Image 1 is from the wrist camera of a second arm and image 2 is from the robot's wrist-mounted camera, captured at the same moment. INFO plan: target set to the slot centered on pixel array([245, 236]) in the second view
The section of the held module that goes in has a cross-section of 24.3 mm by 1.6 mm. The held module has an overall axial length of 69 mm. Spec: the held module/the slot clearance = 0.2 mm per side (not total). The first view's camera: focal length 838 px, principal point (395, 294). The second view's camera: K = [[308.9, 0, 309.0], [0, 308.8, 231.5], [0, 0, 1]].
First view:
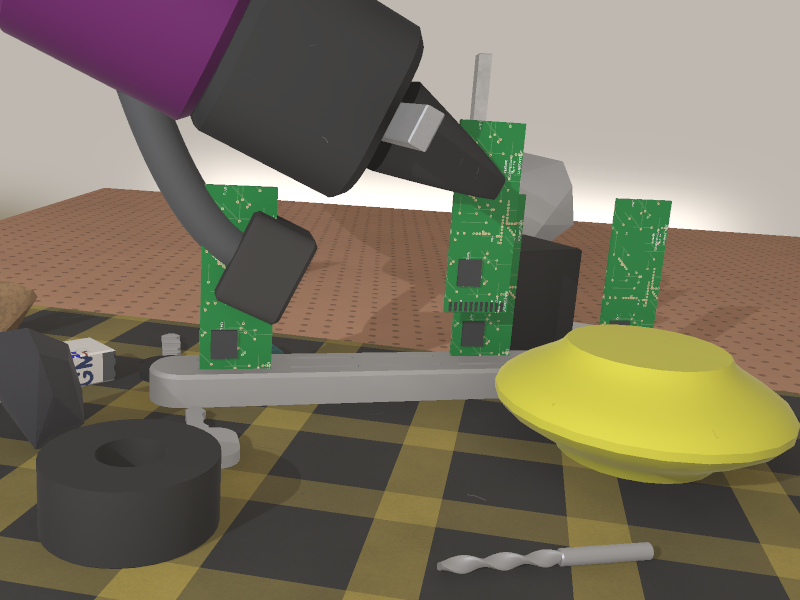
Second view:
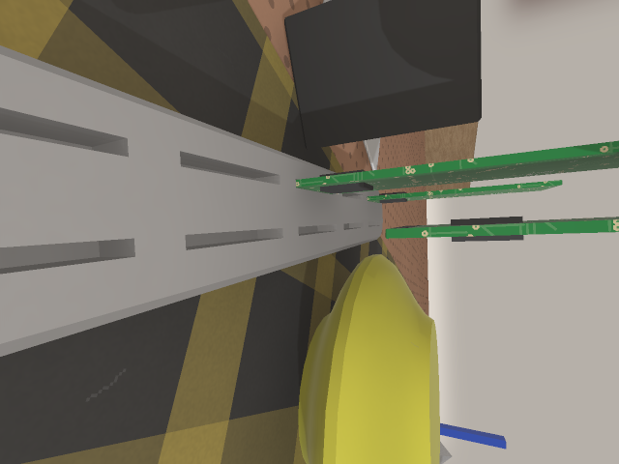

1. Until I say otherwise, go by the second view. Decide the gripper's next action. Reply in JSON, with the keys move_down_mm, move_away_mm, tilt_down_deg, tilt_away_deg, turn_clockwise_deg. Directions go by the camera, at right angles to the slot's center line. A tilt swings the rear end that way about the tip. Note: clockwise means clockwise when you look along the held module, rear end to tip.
{"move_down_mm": 0.0, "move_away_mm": -23.3, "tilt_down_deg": 0, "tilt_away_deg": 0, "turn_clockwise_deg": 0}
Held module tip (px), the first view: (475, 312)
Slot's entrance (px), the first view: (409, 364)
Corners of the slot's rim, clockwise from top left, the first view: (376, 364), (440, 363), (442, 365), (377, 366)
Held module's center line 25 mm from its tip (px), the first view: (481, 245)
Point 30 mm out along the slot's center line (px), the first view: (416, 284)
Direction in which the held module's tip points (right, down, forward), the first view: [-0.07, 0.97, 0.23]
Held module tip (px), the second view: (396, 231)
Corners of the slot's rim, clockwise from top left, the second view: (185, 234), (282, 228), (283, 237), (186, 250)
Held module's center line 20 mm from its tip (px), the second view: (513, 226)
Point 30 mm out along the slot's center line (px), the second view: (449, 229)
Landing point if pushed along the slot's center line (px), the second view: (306, 234)
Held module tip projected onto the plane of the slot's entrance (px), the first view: (470, 364)

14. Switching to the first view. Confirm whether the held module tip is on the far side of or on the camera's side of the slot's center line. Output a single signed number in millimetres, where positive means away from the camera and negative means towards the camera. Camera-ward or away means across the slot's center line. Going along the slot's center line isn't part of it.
+7.2

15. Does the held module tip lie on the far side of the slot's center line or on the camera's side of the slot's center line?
Far side

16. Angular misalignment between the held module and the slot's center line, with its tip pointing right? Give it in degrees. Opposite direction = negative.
0
